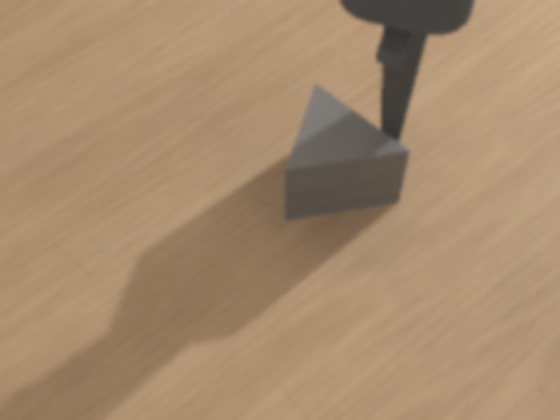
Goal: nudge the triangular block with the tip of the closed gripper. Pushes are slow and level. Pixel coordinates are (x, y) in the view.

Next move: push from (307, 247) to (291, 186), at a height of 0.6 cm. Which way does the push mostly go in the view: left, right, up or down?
up

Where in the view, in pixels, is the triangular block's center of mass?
(334, 161)

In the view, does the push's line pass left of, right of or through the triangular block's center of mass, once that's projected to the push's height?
Left of it

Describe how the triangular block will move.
It slides, and turns clockwise by about 50° (seen from above).
